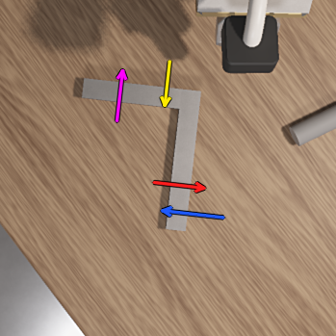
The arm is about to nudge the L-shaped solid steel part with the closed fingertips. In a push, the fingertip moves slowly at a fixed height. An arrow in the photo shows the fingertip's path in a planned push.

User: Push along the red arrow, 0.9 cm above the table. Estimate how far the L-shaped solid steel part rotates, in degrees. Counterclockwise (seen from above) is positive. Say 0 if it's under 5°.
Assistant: 25
